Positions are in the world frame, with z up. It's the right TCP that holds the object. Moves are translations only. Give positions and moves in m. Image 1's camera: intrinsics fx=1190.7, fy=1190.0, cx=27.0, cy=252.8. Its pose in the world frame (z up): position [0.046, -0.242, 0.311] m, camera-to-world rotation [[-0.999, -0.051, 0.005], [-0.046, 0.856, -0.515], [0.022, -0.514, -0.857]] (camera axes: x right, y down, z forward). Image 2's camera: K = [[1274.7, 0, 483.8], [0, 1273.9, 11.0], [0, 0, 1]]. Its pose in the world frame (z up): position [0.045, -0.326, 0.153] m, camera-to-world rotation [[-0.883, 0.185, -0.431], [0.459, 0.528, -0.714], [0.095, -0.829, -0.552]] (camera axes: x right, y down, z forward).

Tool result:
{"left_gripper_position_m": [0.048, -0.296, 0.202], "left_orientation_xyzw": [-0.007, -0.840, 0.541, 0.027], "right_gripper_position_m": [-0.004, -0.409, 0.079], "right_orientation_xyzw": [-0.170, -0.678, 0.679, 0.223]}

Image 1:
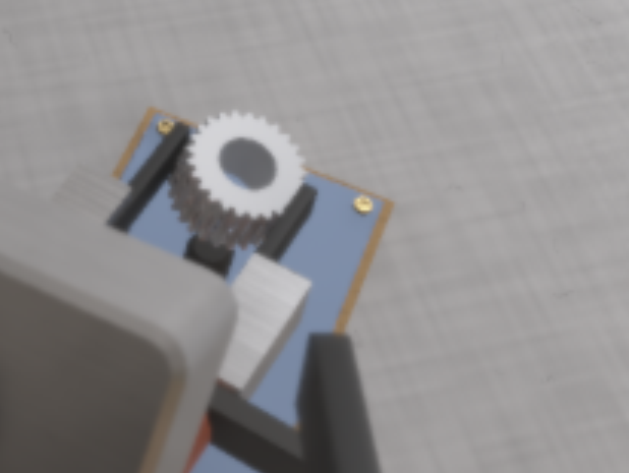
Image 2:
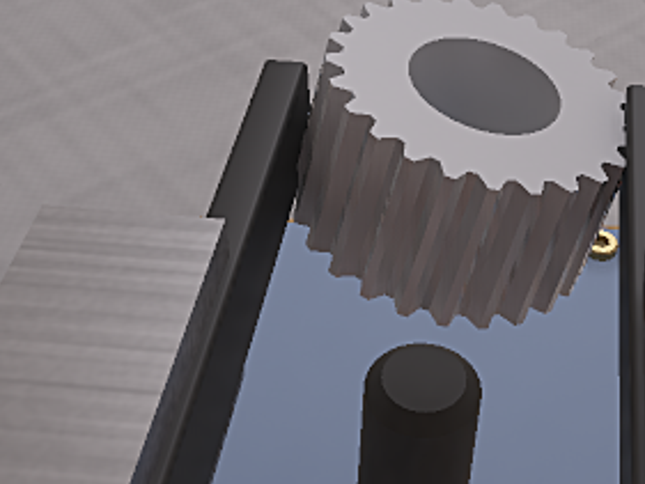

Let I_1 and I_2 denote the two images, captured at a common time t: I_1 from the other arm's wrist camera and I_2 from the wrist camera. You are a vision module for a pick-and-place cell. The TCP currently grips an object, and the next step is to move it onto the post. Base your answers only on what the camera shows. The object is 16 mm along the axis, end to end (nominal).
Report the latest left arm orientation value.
[-0.007, -0.840, 0.541, 0.027]
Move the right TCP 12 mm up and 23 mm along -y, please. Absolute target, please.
[-0.004, -0.432, 0.091]
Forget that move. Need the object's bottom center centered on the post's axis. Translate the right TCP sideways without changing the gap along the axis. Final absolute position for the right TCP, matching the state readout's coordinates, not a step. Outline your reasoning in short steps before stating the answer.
Now at [-0.004, -0.409, 0.079]
Move by [-0.001, -0.001, 0.000]
x: -0.004 - 0.001 = -0.005
y: -0.409 - 0.001 = -0.410
z: 0.079 + 0.000 = 0.079
Answer: [-0.005, -0.410, 0.079]
